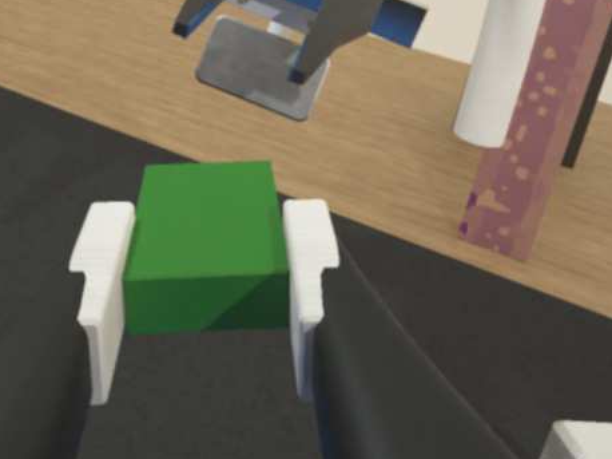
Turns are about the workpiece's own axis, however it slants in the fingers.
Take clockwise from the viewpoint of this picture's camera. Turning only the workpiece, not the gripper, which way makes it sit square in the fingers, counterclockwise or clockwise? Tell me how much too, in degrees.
1° clockwise
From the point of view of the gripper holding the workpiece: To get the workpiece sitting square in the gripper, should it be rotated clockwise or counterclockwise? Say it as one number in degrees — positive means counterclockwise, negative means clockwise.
-1
